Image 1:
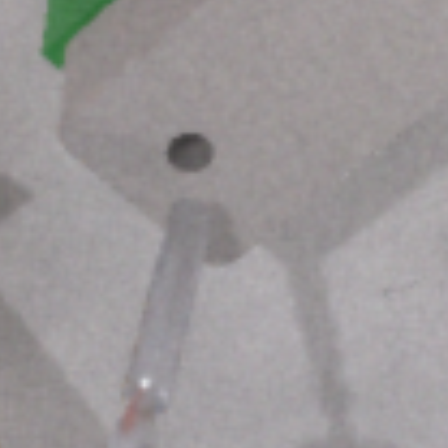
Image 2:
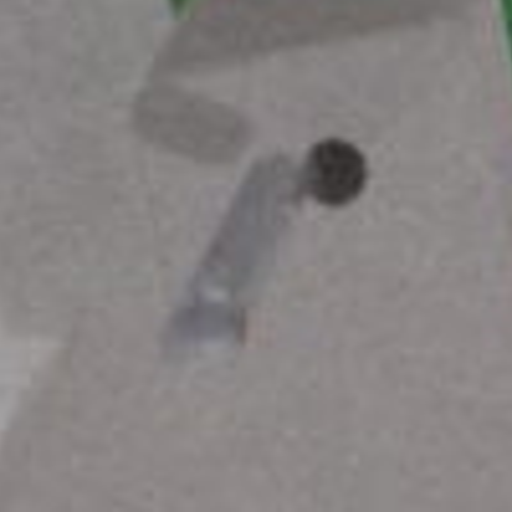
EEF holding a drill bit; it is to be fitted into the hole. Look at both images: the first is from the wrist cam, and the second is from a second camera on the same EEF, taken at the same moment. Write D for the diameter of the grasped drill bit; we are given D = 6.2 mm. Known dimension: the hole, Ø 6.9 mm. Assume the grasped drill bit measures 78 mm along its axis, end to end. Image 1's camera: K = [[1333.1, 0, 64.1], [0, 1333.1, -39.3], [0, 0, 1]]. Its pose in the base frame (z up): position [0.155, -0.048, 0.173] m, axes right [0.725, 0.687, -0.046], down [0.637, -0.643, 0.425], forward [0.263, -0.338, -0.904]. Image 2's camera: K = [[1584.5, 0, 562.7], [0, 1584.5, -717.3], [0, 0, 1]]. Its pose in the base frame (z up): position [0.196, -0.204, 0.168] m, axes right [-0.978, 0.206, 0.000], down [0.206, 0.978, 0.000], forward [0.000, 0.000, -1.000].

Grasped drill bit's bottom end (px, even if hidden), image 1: (191, 211)
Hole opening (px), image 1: (190, 152)
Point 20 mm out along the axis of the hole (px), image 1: (196, 235)
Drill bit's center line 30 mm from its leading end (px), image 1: (152, 371)
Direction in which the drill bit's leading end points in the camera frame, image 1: [0.24, -0.51, 0.82]
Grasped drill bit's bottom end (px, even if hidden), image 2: (277, 184)
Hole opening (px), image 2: (333, 173)
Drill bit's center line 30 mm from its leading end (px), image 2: (217, 309)
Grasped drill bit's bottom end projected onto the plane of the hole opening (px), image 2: (289, 144)
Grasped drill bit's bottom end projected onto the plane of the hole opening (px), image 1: (189, 182)

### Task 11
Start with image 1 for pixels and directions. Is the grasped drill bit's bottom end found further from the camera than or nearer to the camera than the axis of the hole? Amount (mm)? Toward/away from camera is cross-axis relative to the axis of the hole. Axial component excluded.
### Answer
Further, 5.4 mm

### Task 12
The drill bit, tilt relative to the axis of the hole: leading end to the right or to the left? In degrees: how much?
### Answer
Right, 12 degrees

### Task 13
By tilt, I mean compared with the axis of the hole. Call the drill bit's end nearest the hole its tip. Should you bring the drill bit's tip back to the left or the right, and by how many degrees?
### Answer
The left, 12°

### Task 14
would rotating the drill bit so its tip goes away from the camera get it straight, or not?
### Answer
yes

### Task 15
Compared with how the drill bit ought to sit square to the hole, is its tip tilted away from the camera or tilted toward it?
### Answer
Toward it

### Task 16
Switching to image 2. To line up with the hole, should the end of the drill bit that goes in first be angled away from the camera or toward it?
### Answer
toward

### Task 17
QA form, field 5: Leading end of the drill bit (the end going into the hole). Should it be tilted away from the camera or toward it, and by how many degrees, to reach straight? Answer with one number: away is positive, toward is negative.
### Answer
-13°

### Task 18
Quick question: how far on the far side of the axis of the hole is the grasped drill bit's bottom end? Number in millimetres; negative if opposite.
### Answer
-1.6

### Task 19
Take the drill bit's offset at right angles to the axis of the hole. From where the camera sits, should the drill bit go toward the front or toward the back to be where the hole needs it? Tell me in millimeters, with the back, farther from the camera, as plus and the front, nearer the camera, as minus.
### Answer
+1.6 mm
